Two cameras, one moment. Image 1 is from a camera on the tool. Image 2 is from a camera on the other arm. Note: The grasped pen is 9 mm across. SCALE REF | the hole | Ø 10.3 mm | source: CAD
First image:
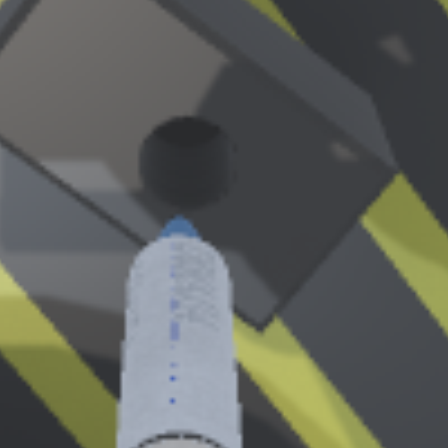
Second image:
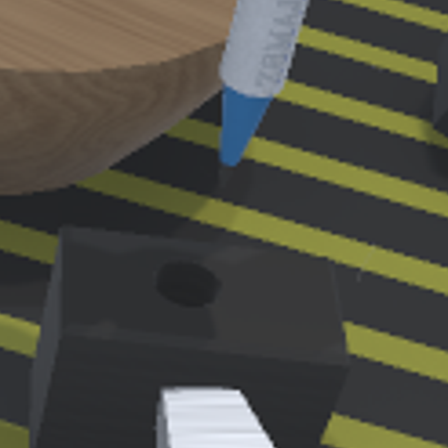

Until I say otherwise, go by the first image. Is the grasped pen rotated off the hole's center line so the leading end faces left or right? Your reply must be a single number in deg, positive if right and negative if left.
0
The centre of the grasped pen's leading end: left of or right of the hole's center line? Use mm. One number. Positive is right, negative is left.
-1.0
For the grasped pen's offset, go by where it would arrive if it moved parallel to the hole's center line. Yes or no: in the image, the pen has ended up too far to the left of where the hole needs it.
Yes
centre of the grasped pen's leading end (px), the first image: x=179, y=215
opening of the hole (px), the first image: x=188, y=164
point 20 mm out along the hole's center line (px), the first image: x=189, y=222
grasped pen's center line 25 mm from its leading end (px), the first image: x=179, y=306
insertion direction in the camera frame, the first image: [0.00, -0.36, 0.93]
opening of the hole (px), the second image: x=187, y=282
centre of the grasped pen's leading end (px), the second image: x=221, y=185
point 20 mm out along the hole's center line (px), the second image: x=215, y=181
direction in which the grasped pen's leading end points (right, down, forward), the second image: [-0.11, 0.74, 0.66]
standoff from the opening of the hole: 19.2 mm
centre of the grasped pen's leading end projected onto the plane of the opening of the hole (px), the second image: x=194, y=282
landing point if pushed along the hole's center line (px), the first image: x=179, y=159
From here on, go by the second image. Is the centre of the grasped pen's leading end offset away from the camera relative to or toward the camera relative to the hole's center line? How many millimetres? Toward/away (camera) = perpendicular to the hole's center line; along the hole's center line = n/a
0.4 mm away
